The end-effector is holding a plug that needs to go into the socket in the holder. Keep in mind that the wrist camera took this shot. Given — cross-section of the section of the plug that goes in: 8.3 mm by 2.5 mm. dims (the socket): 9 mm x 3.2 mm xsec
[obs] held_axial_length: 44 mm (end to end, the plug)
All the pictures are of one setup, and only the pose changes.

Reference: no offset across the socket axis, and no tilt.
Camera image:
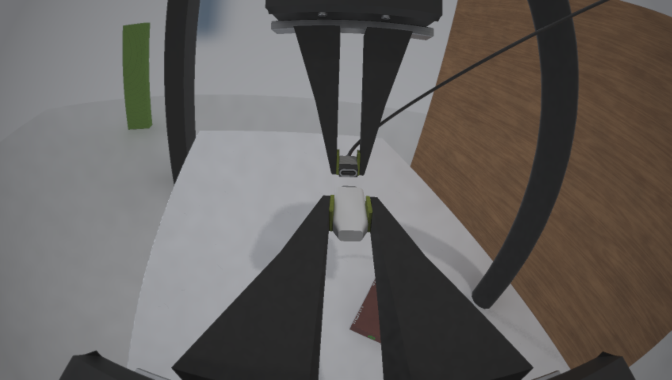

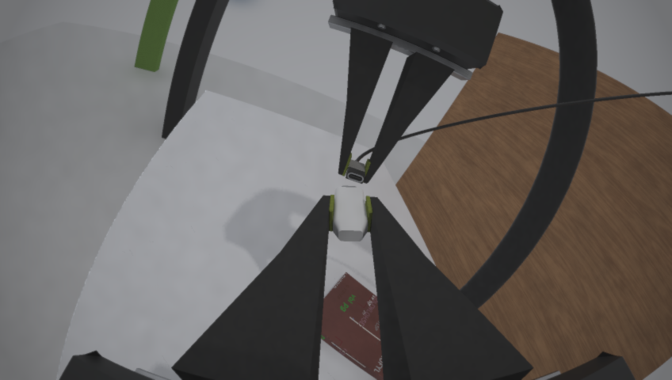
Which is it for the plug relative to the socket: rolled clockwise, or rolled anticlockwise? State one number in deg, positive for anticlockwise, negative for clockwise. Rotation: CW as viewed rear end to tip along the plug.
17.2
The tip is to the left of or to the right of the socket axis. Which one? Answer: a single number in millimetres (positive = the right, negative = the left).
-3.5
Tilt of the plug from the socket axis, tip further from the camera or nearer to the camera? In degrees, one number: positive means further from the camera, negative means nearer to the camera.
-0.8
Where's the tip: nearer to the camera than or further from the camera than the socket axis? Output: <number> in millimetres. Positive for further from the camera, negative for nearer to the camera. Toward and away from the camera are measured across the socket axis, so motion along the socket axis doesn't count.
-5.1

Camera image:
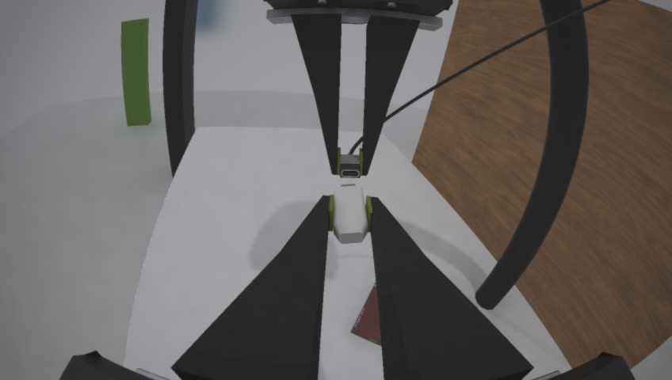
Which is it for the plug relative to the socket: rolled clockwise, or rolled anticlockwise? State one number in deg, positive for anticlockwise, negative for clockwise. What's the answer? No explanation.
6.9
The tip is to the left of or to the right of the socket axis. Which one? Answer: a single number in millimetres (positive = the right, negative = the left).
-1.4
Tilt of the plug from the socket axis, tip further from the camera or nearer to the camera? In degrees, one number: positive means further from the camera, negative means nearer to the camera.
-1.8
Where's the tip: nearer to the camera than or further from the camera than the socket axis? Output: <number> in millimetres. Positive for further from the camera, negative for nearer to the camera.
3.2

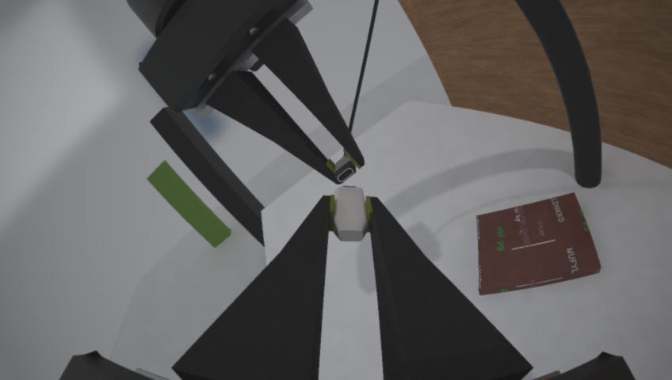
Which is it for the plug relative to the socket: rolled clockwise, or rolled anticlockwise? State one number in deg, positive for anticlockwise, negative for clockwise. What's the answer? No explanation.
-42.6
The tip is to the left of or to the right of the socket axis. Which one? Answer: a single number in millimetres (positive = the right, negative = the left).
1.7
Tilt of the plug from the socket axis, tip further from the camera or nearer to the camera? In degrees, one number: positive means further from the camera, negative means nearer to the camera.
0.0
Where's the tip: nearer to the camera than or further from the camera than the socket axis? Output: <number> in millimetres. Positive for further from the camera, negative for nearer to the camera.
3.6

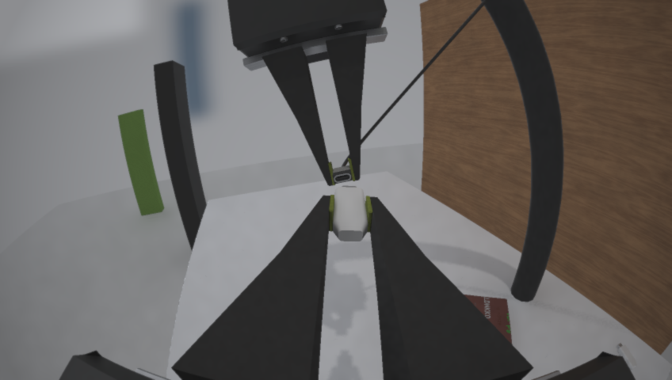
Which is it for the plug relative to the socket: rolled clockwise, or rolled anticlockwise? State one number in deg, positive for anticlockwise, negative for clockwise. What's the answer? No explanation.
-13.5
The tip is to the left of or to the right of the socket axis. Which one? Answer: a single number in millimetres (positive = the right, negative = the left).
3.0
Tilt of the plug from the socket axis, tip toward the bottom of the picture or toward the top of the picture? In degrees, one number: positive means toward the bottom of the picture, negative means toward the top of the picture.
-11.0
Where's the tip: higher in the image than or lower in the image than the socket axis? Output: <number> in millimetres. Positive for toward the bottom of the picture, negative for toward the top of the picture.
0.6

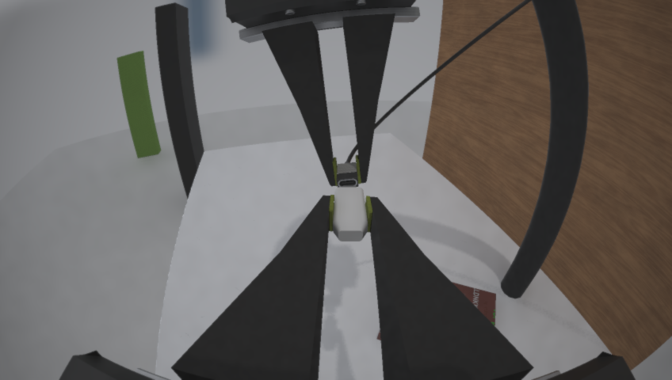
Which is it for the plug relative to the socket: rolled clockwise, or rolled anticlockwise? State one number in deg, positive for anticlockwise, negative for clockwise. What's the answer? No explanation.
-6.5
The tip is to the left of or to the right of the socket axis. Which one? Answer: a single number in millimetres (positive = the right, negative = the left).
0.6
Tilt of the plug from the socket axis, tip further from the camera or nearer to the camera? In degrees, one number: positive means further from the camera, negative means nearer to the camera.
0.0
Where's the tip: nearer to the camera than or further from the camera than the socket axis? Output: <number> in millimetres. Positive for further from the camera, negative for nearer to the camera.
1.4

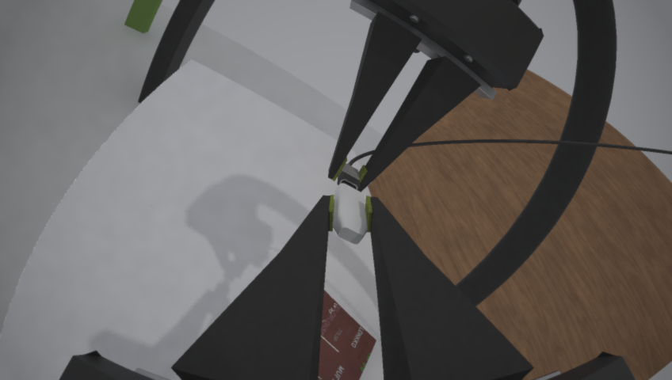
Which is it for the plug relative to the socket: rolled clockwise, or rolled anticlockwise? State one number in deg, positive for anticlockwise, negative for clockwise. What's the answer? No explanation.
0.0
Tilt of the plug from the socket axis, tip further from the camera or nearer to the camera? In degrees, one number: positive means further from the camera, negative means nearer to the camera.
0.0
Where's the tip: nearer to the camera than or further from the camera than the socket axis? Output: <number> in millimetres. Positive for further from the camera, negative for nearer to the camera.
0.2

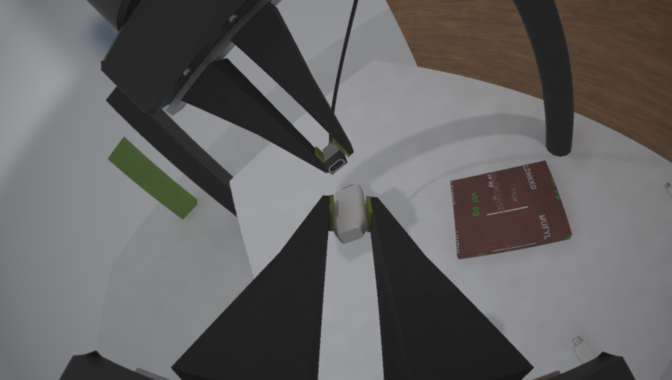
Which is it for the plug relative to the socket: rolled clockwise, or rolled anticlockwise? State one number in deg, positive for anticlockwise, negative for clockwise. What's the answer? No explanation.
-16.3
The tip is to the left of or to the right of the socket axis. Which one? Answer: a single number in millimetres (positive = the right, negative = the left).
3.2
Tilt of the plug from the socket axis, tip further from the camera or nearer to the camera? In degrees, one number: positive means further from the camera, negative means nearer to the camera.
11.3
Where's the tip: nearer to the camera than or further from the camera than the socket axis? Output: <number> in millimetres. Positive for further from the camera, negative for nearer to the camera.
8.0
